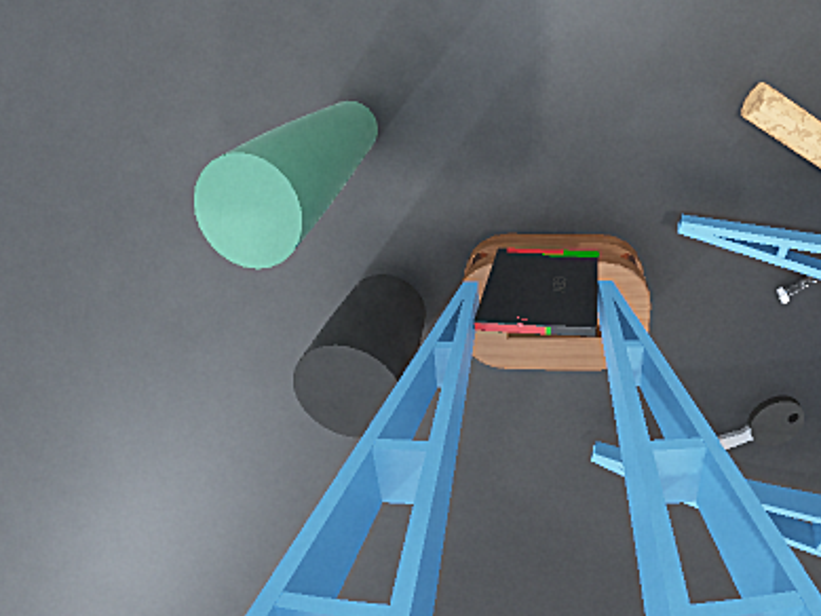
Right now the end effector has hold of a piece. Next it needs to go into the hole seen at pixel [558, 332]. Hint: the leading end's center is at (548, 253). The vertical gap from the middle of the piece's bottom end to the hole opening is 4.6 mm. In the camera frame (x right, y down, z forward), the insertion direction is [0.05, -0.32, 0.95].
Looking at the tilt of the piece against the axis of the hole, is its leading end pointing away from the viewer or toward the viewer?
toward
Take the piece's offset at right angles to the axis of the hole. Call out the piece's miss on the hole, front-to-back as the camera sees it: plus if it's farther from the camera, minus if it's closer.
-24.7 mm
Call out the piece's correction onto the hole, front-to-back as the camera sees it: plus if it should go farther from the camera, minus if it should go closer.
+24.7 mm
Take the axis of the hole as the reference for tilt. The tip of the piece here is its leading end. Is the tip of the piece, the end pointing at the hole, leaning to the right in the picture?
Yes
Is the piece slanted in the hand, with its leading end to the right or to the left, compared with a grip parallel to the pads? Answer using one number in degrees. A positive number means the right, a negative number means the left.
6
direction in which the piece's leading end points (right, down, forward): [0.12, -0.37, 0.92]
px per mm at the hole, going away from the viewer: 3.3
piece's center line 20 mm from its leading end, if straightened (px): (547, 292)
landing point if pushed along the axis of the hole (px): (548, 245)
